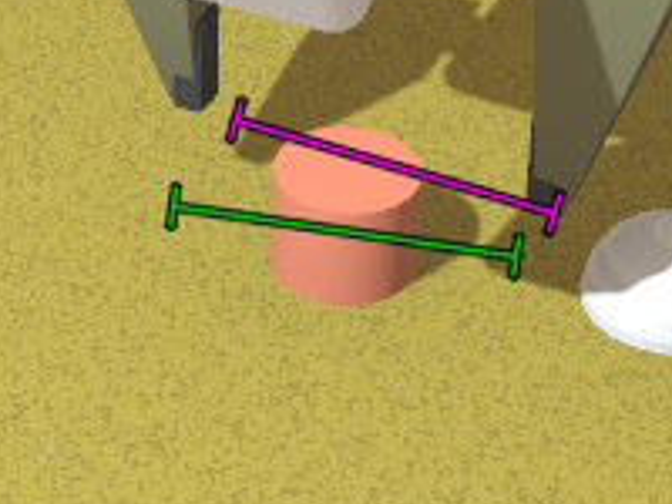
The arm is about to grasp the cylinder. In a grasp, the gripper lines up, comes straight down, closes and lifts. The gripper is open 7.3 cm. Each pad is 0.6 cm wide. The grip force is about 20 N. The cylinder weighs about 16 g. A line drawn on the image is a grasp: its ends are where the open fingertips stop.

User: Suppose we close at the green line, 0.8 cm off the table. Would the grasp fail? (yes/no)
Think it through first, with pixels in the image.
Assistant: Open fingertips: (173, 206) and (516, 256)
Way in: clear.
The fingers overlap it by 1.6 cm from their tips.
Width at the pads: 3.0 cm
Once gripped, the pads press on it head-on.
Weight: about 16 g
Center of mass: (345, 215), 0.0 cm horizontally from the middle of where it's gripped
The pads can hold that.
Answer: no
